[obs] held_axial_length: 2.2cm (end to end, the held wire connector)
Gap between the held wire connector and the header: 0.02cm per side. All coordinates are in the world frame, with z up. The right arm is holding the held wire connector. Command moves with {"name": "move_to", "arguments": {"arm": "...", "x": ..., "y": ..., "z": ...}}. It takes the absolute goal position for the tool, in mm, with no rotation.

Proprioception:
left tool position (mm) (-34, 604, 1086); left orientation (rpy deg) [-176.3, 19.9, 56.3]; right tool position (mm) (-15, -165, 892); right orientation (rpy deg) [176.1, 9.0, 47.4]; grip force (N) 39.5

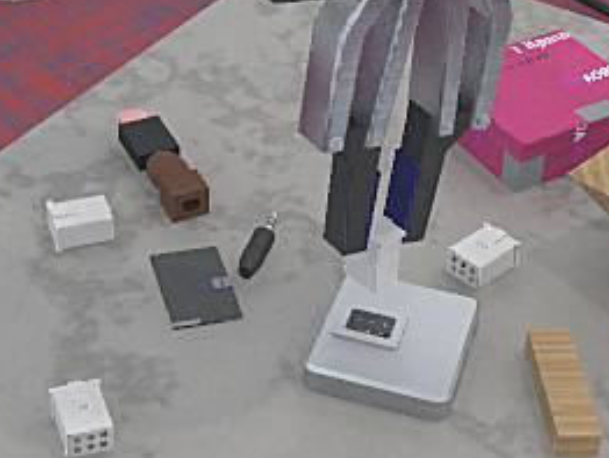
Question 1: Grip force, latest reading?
39.5 N
